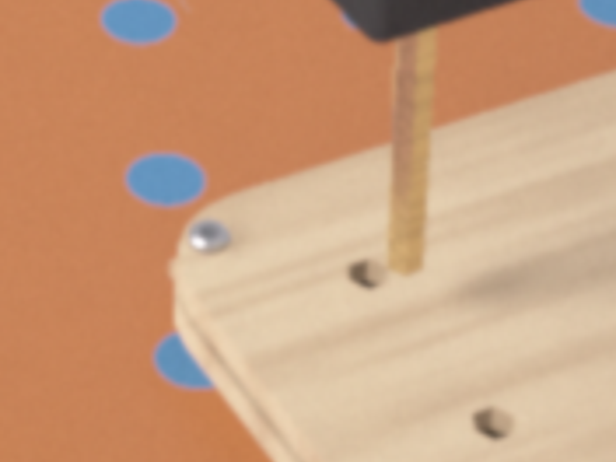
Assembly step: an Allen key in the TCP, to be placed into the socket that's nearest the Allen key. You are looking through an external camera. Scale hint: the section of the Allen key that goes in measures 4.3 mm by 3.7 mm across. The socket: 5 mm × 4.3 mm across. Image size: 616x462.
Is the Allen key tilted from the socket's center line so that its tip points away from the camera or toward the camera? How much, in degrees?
Away, 3°
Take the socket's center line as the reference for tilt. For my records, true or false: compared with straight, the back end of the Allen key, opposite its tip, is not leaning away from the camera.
True
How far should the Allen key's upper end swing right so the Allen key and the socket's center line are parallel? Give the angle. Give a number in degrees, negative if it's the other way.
3
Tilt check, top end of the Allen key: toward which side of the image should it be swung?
Right
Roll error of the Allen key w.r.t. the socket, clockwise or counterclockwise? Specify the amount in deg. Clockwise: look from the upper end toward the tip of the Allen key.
Unclear from this view: somewhere between 9° clockwise and 21° counterclockwise. A closer look or another angle would help.
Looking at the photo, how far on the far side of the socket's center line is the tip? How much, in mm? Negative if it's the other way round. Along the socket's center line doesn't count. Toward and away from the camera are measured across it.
-4.8
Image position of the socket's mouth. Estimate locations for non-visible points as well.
[369, 273]
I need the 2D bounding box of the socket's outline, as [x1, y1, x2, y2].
[348, 258, 389, 288]
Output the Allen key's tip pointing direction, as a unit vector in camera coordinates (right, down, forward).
[0.06, 0.74, 0.67]
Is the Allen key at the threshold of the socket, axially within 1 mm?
No
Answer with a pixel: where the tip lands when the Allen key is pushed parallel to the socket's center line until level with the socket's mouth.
[398, 309]
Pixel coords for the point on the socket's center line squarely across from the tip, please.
[374, 228]
